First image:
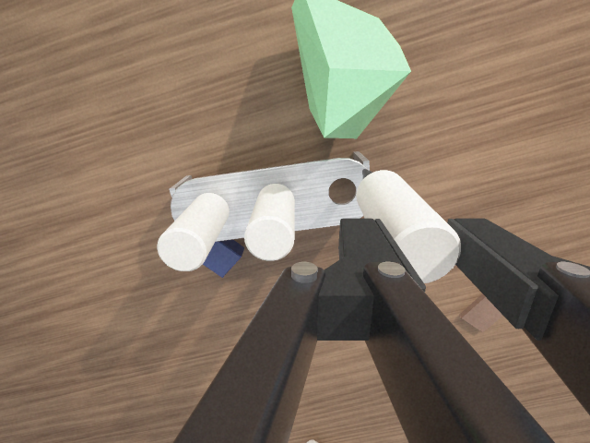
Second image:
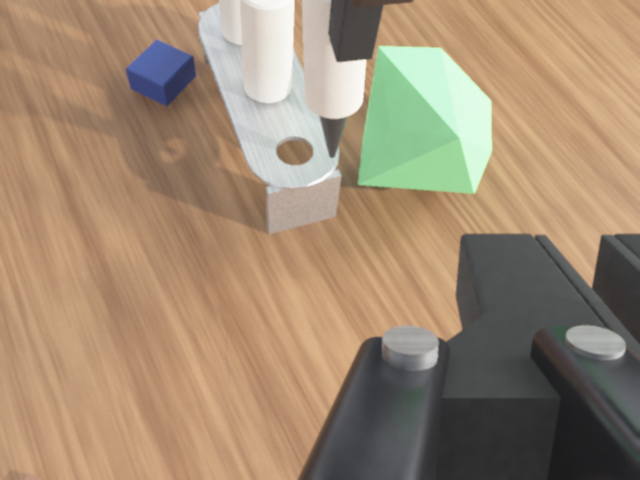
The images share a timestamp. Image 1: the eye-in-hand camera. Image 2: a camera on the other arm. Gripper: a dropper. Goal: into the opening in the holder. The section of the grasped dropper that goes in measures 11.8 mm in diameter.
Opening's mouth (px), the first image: (342, 191)
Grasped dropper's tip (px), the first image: (364, 171)
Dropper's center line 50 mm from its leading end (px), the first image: (397, 216)
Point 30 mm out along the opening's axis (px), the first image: (352, 213)
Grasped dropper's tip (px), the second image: (332, 155)
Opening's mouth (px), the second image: (294, 150)
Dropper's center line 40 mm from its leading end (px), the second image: (334, 72)
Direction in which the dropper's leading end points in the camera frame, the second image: [0.00, 0.52, 0.85]
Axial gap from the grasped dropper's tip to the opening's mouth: 5.8 mm
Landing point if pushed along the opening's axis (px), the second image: (330, 165)
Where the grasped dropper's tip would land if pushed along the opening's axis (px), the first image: (362, 168)
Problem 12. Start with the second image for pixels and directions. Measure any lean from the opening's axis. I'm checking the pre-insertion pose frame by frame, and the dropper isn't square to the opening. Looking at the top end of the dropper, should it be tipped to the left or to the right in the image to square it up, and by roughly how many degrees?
To the right, about 3°
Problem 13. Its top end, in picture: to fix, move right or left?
right
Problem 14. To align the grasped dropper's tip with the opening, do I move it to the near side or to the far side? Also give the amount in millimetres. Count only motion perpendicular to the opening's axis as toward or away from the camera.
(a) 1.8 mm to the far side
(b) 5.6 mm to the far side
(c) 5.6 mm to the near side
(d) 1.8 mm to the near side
b
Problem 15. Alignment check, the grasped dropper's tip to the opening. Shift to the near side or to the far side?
Far side
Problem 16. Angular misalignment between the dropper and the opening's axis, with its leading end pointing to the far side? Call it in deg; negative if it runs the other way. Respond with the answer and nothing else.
+1
